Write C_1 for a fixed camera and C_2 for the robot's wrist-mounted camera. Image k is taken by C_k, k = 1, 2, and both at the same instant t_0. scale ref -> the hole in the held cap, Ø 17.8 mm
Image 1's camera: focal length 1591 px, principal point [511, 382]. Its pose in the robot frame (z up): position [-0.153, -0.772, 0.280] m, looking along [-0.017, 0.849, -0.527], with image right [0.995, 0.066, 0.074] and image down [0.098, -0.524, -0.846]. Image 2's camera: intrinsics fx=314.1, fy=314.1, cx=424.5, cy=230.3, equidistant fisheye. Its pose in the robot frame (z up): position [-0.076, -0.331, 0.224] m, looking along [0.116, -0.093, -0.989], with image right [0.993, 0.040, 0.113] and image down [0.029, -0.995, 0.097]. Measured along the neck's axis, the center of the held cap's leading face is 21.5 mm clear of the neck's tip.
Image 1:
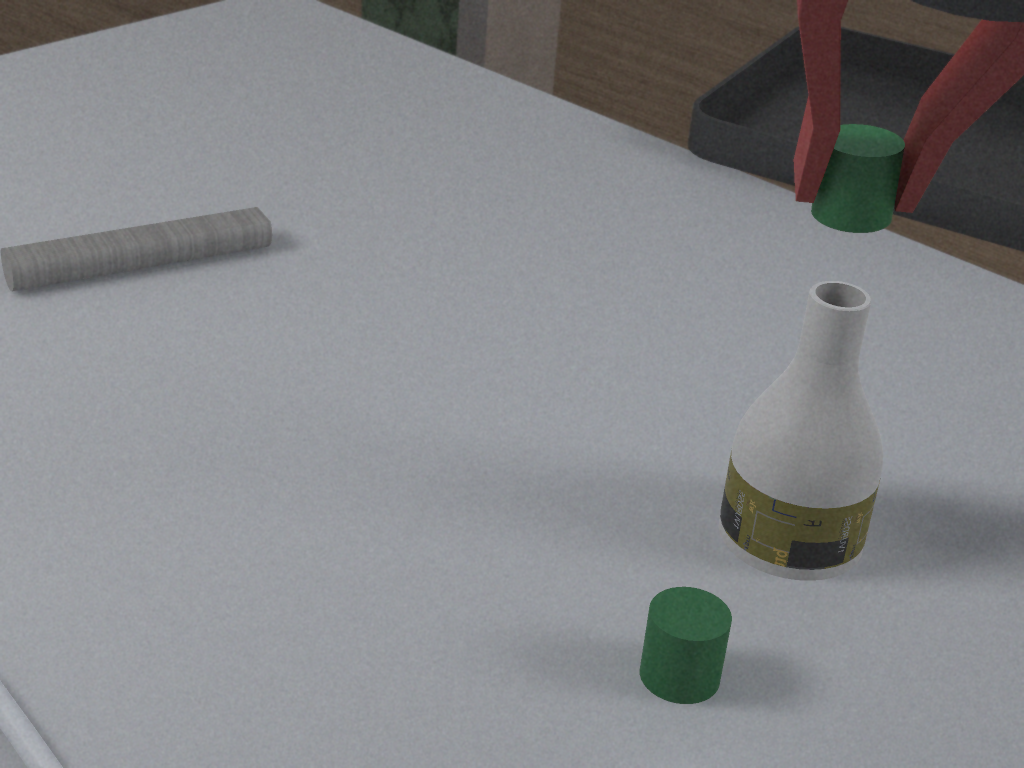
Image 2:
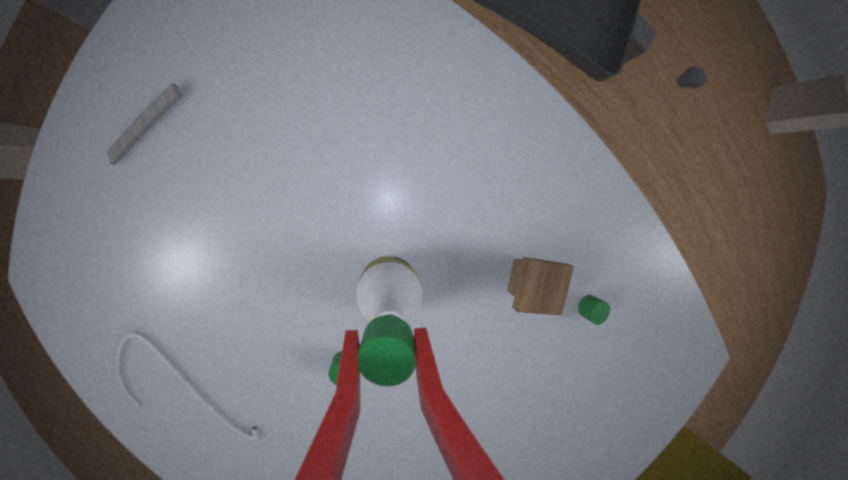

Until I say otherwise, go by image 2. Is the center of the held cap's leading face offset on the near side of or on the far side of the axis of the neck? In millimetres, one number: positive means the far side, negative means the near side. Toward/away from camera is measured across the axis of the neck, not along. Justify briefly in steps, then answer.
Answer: Image 2: leading end at [388, 337], neck at [389, 326]
Image 1: leading end at [851, 215], neck at [840, 294]
Let g be the gap along the axis, d the offset away from image 2's camera, and s the offset to the right in image 2
s ≈ -0.7 mm
In image 2 it looks 4.6 mm out along the axis: 0.39 g + 0.92 d + 0.01 s = 4.6
In image 1 it looks 21.0 mm out along the axis: 0.89 g - 0.44 d + 0.1 s = 21.0
Solving: g = 21.6 mm, d = -4.2 mm
So: -4.2

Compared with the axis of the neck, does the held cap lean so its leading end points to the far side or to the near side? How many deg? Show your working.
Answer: If it were straight, the held cap would be seen about 25° from end-on
It's seen about 25° from end-on
Its tail end leans 25 - 25 = 0°
So: 0 degrees
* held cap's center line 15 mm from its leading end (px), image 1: [859, 163]
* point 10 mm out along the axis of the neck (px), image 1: [847, 261]
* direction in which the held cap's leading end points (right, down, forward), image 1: [-0.03, 0.85, 0.53]
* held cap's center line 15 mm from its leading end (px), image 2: [386, 354]
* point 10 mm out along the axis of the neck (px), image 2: [389, 335]
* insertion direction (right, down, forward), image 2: [-0.11, -0.10, 0.99]
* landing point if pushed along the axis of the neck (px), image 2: [388, 319]
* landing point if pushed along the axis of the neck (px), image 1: [836, 287]

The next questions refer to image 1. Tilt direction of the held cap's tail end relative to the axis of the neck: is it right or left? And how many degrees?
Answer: 2 degrees left

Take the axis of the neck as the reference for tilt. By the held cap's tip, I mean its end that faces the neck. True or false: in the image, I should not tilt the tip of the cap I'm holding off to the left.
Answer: False
